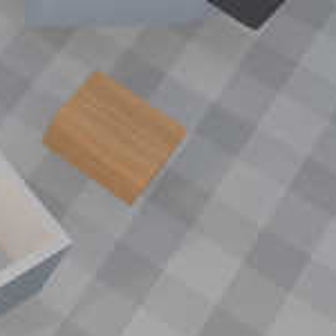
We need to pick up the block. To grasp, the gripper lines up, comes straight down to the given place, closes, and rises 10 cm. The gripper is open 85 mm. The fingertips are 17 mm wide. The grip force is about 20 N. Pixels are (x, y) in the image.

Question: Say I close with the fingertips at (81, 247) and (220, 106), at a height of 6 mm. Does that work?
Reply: Yes.
